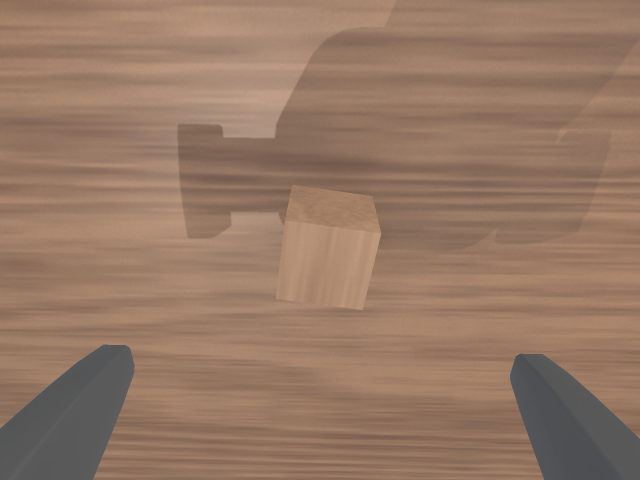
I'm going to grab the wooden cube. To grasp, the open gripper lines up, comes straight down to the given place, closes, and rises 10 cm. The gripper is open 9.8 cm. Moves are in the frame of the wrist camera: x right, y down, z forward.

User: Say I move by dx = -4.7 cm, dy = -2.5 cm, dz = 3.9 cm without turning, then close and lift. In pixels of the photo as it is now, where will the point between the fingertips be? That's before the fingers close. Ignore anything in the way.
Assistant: (187, 256)

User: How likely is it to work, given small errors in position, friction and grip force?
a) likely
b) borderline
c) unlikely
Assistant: c
